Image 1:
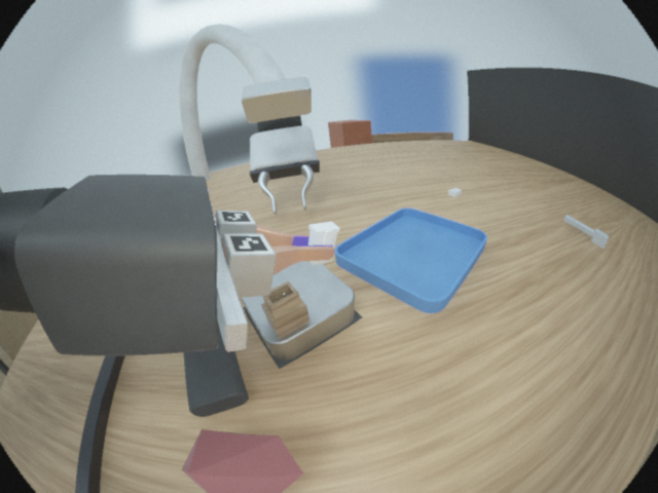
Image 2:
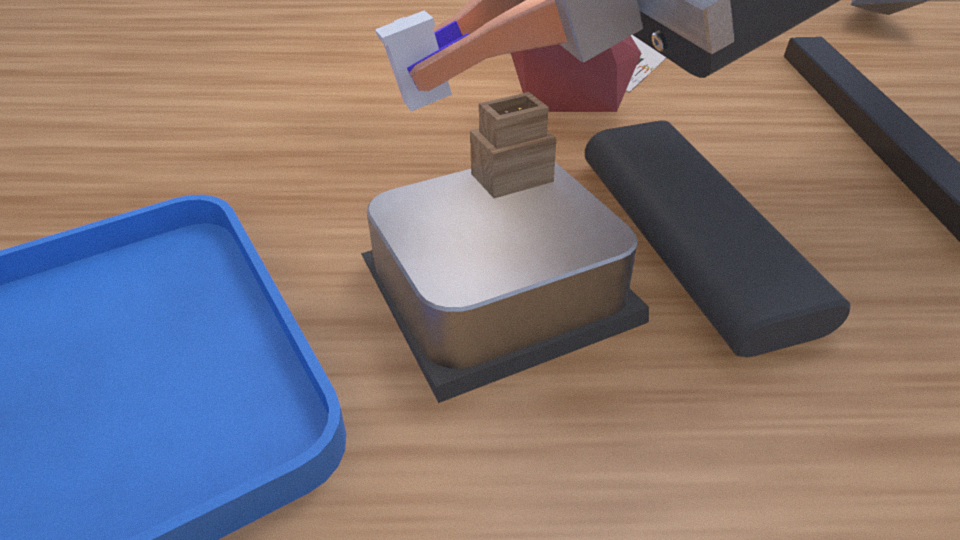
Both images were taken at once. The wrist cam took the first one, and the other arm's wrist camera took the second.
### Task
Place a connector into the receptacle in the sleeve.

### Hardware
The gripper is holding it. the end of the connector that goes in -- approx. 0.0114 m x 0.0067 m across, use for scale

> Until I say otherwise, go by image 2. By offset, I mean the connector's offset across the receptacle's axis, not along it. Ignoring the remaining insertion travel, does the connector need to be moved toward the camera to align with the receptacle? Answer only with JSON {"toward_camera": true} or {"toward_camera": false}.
{"toward_camera": false}

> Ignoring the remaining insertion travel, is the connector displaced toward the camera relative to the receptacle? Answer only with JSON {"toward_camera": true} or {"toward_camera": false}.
{"toward_camera": true}

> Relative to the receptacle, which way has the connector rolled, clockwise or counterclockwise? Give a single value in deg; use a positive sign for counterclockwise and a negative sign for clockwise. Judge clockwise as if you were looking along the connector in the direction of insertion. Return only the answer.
-4

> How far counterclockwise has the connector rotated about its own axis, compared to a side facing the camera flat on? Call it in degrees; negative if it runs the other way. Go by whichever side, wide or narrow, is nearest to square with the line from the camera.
11
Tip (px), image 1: [319, 260]
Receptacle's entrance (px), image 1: [279, 293]
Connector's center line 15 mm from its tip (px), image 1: [323, 235]
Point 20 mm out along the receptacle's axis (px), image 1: [271, 263]
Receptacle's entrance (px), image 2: [513, 105]
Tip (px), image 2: [427, 99]
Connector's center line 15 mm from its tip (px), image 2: [410, 43]
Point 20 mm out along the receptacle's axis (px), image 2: [514, 33]
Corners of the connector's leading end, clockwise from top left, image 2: [403, 102], [443, 86], [452, 95], [411, 112]
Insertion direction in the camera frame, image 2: [0.02, 0.77, 0.63]
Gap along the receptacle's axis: 7.9 mm
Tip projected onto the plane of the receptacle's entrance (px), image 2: [429, 126]
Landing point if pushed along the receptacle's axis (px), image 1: [320, 271]

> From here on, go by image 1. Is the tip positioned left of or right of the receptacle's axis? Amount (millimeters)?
Right, 23.1 mm

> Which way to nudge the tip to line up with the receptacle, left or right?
Left

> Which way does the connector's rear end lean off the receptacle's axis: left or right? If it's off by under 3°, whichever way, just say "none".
Right

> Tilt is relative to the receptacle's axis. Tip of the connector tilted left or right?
Left
